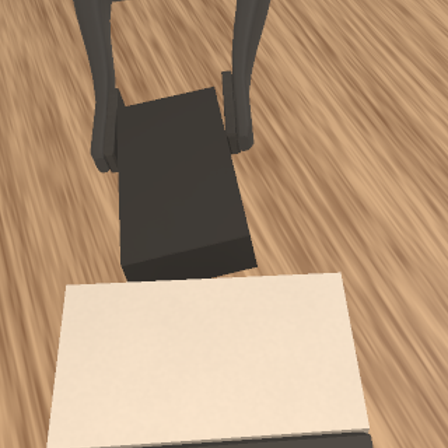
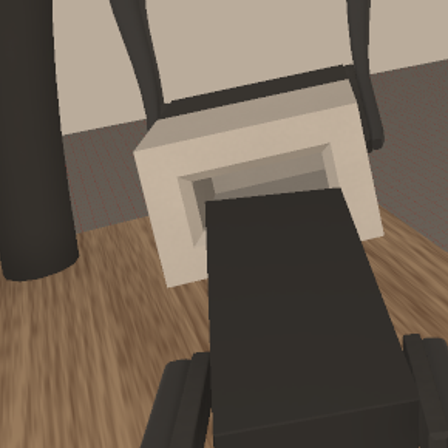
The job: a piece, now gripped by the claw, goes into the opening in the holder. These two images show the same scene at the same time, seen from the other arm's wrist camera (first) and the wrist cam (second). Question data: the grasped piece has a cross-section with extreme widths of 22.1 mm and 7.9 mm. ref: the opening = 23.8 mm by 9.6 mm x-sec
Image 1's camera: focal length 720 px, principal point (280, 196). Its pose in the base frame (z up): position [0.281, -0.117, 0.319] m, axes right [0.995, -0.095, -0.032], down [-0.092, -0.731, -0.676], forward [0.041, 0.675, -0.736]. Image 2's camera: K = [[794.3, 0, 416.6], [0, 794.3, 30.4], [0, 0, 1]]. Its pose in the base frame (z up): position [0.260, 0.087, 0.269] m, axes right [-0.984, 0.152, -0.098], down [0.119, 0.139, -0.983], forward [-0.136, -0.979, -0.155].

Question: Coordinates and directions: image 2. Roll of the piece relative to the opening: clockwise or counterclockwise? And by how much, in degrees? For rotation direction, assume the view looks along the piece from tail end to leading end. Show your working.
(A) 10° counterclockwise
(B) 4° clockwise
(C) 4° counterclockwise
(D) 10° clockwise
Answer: Across its leading end, its midline runs from (206, 222) to (340, 207)
Matched to the opening, that would run from (207, 233) to (339, 197)
So it's rolled about 10° clockwise
Answer: D
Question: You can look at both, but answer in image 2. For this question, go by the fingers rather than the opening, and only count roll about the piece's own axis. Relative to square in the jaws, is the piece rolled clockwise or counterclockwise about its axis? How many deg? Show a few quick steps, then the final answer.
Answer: Across its leading end, its midline runs from (206, 222) to (340, 207)
Square in the fingers, that would run from (206, 223) to (340, 207)
So it's rolled about 1° clockwise
Answer: 1° clockwise
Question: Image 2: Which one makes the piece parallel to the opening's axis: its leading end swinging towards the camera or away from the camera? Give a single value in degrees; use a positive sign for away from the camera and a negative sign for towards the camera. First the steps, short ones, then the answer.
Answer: If it were straight, the piece would be seen about 20° from end-on
It's seen about 29° from end-on
Its tail end leans 29 - 20 = 9° away from the camera, so its leading end points towards the camera
Answer: 9
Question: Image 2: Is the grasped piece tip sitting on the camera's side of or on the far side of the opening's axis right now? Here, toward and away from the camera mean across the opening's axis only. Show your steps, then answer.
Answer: Image 2: leading end at (274, 215), opening at (262, 195)
Image 1: leading end at (191, 266), opening at (207, 325)
Let g be the gap along the axis, d the offset away from image 2's camera, and s the offset to the right in image 2
s ≈ 2.4 mm
In image 2 it looks 3.1 mm out along the axis: 0.32 g + 0.95 d - 0.02 s = 3.1
In image 1 it looks 10.0 mm out along the axis: 0.85 g - 0.5 d - 0.16 s = 10.0
Solving: g = 11.8 mm, d = -0.7 mm
Answer: Camera's side
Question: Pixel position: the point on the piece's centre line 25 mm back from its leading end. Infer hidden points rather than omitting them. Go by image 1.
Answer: (179, 180)
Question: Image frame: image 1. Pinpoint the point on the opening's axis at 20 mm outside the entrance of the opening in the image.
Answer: (204, 228)
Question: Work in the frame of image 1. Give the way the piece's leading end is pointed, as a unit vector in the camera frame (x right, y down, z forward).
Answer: [0.19, 0.61, -0.77]
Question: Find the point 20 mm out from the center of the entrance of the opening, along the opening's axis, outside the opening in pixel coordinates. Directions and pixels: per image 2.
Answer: (257, 236)
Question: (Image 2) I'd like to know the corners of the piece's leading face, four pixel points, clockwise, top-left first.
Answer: (204, 200), (340, 186), (340, 228), (207, 244)
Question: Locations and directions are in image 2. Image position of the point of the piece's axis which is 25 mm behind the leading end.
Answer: (292, 303)
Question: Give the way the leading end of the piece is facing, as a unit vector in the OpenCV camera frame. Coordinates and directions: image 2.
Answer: [-0.26, -0.27, 0.93]
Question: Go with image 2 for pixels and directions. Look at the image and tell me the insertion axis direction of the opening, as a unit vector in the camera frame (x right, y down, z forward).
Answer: [-0.15, -0.12, 0.98]
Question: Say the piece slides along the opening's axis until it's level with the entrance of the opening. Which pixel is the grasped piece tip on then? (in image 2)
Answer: (276, 192)
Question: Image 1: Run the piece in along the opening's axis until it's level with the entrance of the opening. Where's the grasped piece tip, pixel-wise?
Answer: (192, 326)
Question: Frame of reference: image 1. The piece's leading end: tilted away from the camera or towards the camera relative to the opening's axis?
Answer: Towards
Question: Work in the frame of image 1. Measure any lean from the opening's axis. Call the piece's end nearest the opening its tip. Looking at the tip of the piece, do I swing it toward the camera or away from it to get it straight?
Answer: Away
